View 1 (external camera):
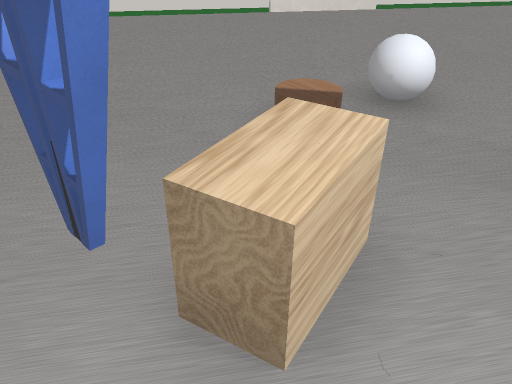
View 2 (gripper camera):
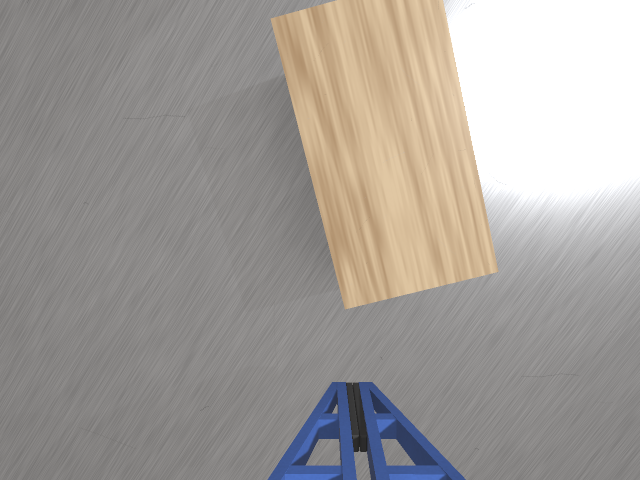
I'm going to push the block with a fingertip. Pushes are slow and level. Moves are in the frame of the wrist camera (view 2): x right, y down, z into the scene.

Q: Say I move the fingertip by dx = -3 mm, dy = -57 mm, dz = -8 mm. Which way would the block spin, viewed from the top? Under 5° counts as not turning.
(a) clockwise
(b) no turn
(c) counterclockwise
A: a
